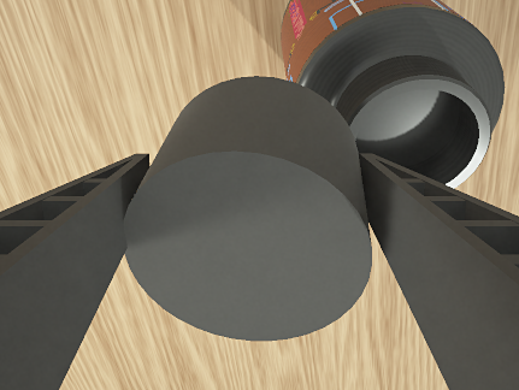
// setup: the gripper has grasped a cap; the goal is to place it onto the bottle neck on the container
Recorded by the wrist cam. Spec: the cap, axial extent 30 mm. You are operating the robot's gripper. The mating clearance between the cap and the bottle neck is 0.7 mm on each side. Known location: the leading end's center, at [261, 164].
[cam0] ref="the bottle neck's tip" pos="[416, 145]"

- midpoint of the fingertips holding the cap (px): [254, 175]
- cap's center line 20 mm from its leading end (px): [251, 219]
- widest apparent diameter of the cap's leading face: 190 px
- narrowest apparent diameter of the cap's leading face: 159 px
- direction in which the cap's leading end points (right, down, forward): [0.11, -0.48, 0.87]
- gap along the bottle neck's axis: 10.6 mm
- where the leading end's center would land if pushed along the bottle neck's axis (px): [261, 140]
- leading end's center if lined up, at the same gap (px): [429, 169]
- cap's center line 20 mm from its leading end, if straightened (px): [262, 220]
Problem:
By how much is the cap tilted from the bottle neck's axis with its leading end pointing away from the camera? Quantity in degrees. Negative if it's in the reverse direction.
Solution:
2
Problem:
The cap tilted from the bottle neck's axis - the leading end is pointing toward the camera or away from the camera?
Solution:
away
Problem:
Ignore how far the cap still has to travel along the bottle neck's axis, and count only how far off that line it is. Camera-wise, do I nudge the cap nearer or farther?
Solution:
farther
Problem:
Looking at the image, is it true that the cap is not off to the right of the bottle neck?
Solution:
Yes
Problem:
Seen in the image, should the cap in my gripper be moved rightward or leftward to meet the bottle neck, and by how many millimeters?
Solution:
Rightward, 36.6 mm
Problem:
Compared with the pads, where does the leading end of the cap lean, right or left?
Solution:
right
